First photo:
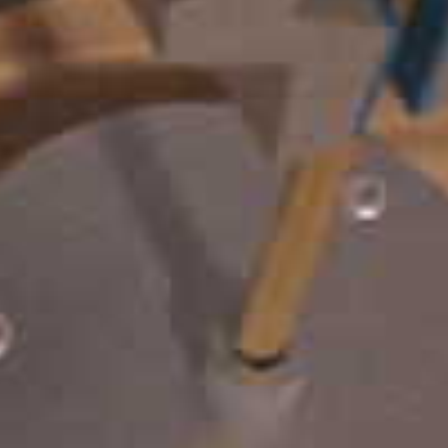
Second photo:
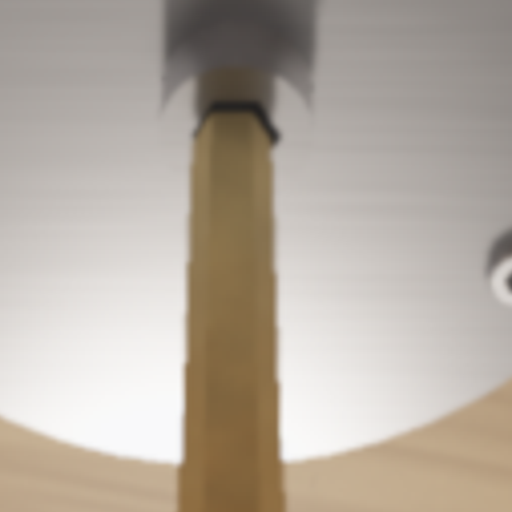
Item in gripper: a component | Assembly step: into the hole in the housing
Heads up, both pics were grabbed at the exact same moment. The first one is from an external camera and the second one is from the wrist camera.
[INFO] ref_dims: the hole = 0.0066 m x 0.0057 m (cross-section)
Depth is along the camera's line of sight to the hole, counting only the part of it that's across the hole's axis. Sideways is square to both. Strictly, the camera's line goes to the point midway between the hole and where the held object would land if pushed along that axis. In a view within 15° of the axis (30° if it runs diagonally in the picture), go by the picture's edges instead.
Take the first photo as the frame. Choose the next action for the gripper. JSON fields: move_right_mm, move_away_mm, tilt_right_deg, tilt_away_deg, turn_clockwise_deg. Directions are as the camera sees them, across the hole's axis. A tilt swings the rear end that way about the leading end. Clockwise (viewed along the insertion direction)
{"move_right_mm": 0.3, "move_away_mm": 0.1, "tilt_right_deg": 0, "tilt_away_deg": 0, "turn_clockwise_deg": 0}
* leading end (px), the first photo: [258, 340]
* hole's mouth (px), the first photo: [259, 345]
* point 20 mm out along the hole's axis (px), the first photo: [291, 256]
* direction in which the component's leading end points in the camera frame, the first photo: [-0.03, 0.60, 0.80]
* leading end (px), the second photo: [231, 141]
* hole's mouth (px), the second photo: [236, 136]
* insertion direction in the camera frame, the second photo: [0.01, -0.60, 0.80]
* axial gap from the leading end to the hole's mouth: 1.1 mm
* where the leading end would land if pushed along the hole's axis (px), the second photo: [231, 134]
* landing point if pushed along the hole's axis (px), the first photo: [256, 345]
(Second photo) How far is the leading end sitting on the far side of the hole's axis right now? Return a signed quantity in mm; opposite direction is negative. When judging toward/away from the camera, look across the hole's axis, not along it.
-0.2
